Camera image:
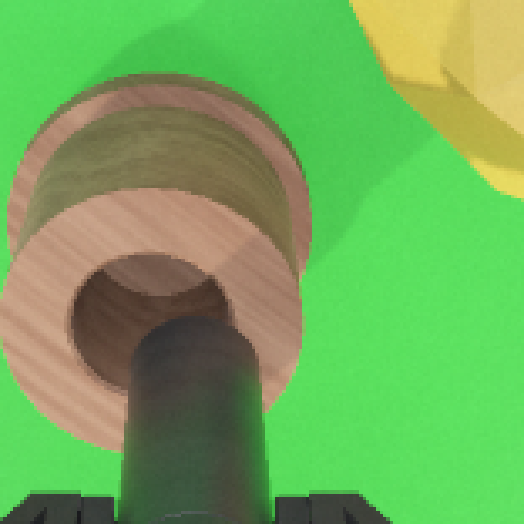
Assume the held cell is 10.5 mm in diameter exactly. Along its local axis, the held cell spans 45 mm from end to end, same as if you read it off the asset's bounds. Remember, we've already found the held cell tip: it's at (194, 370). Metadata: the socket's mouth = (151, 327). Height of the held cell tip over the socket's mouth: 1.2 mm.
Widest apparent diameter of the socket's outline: 161 px
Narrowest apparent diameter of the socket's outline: 140 px
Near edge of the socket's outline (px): (154, 255)
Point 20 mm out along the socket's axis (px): (141, 445)
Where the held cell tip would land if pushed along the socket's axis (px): (194, 364)
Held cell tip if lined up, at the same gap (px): (150, 333)
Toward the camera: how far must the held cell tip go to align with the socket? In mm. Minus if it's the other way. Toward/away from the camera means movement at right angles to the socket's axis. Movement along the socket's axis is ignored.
3.3
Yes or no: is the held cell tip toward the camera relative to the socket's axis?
No
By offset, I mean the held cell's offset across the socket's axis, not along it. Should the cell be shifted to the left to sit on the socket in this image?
Yes
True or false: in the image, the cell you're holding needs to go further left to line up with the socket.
True
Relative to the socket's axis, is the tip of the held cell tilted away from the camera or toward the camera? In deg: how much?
Away, 1 degree
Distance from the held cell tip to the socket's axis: 4.9 mm
